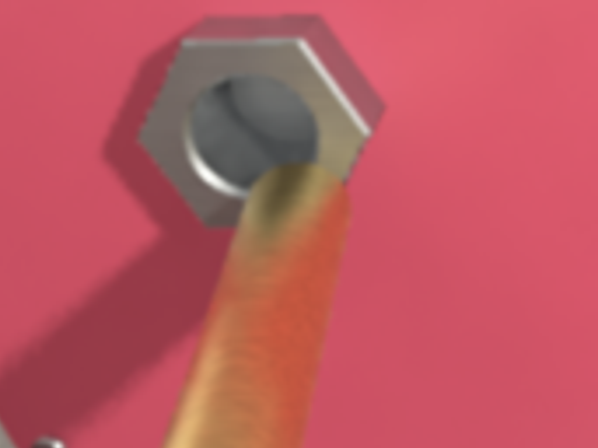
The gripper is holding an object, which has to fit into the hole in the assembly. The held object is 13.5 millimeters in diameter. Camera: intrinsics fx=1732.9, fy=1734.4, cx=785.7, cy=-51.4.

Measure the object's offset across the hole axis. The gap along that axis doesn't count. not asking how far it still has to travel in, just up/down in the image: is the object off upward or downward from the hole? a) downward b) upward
a
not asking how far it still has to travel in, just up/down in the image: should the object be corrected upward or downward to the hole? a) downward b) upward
b
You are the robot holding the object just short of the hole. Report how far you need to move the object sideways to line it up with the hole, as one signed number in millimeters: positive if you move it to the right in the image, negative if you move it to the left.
-6 mm
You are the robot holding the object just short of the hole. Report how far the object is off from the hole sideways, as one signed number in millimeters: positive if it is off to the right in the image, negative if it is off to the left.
+6 mm
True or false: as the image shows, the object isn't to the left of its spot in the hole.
True
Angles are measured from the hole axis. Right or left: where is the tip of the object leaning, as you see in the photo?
left
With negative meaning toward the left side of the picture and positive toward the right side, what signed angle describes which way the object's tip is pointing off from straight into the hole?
-9°
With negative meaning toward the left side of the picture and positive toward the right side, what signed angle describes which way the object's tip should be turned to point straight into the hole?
+9°
